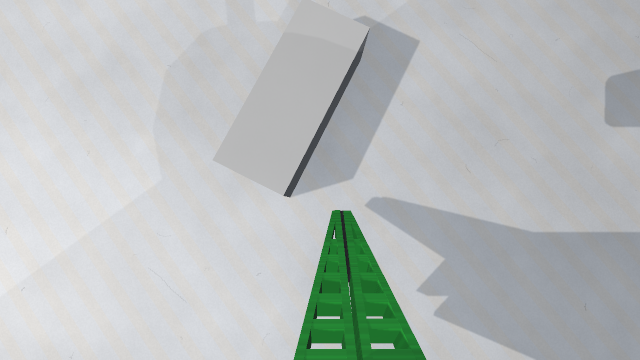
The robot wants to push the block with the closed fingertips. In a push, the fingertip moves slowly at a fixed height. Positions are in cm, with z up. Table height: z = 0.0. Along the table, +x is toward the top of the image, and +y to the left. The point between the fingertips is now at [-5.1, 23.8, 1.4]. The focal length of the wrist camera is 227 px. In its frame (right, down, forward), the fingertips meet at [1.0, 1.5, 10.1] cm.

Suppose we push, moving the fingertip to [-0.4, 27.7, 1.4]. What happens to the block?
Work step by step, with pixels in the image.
The push goes from [341, 213] to [258, 112].
In the image, it goes mostly up.
The center of mass is at [296, 103].
The push's line passes left of the center of mass.
Pushing up, left of the center of mass, turns it clockwise.
Answer: It slides, and turns clockwise by about 35° (seen from above).

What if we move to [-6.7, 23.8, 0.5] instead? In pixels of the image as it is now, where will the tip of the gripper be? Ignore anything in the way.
[339, 246]

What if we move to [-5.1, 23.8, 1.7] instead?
[342, 214]
